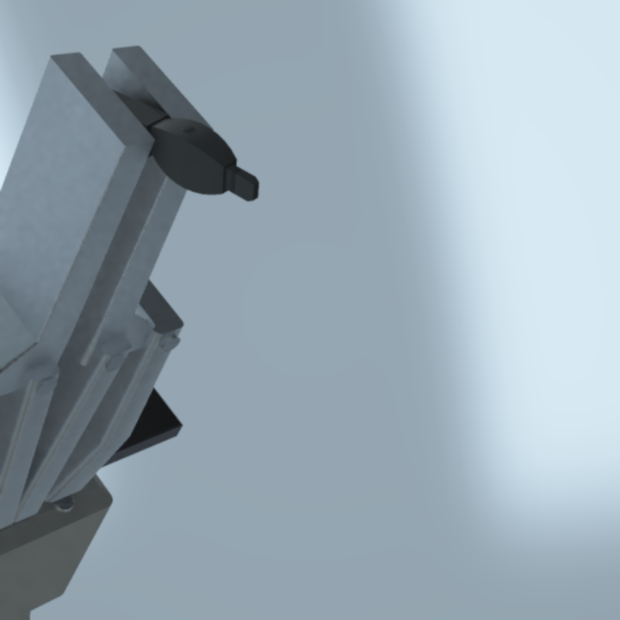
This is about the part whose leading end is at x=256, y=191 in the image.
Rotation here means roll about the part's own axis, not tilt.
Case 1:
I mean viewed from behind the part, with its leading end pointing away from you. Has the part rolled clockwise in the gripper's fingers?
Yes
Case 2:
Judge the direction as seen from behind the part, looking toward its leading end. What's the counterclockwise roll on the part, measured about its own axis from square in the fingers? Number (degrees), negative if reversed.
-12
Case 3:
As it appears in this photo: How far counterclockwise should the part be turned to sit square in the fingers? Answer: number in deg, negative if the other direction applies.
-12
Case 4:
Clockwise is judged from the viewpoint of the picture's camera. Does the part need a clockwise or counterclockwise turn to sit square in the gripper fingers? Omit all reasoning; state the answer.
Clockwise
